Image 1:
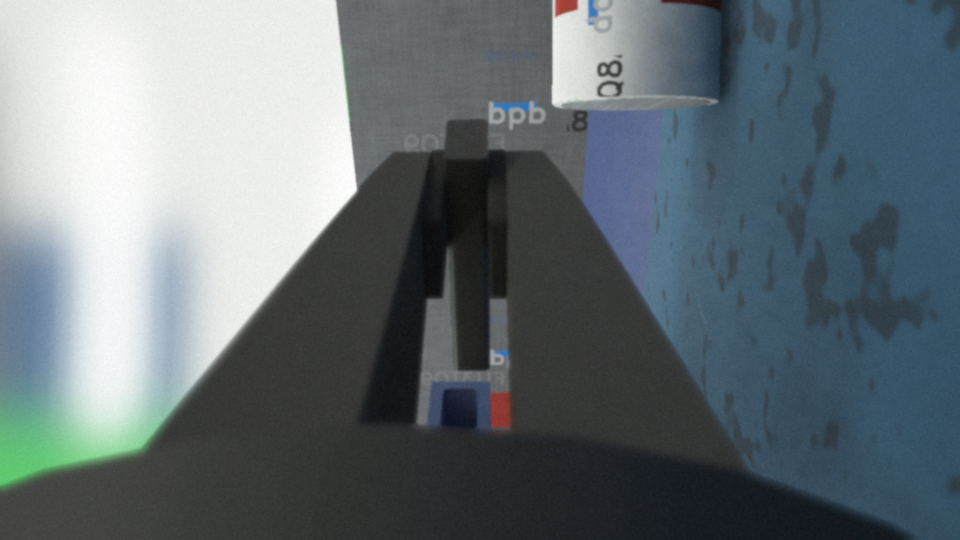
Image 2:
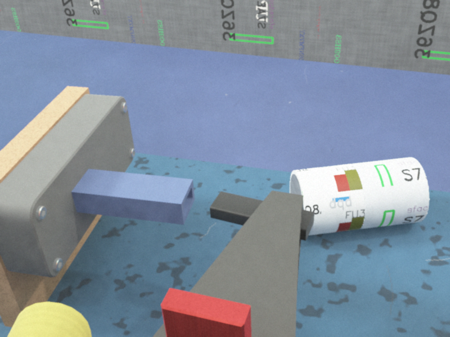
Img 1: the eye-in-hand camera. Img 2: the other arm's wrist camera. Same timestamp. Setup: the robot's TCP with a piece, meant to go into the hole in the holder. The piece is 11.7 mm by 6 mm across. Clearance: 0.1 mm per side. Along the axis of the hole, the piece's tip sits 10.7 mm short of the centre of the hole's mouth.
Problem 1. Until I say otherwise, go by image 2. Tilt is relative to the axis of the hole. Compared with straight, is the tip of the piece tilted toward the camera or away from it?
The tip is tilted 7.8° away from the camera.
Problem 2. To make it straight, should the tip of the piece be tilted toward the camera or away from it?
The tip should be tilted 7.8° toward the camera.
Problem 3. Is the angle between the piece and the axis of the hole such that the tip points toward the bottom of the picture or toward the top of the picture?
up
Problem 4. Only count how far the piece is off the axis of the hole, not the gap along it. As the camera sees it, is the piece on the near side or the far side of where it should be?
the far side
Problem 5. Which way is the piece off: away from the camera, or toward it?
away
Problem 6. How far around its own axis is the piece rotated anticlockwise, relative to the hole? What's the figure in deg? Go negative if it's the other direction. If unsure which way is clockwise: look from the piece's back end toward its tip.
0.0
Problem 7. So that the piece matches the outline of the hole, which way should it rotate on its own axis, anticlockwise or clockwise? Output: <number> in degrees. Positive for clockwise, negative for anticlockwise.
0.0
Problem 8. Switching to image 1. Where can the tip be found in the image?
(472, 346)
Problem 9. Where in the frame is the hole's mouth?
(459, 408)
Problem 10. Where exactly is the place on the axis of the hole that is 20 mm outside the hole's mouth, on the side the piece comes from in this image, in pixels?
(456, 307)
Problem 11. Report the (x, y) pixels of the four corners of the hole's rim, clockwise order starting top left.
(443, 388), (478, 388), (477, 430), (439, 430)
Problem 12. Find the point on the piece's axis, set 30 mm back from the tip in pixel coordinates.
(468, 194)
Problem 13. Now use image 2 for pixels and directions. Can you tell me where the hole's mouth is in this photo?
(188, 201)
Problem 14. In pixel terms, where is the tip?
(216, 204)
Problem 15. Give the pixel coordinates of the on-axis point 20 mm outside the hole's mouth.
(236, 207)
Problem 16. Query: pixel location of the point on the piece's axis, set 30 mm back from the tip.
(286, 220)
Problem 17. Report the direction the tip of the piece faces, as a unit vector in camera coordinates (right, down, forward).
[-0.92, -0.19, 0.34]
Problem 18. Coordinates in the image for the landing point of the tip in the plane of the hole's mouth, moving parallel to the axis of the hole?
(190, 201)
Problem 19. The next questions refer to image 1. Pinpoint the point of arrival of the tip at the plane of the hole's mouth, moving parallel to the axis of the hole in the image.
(473, 398)
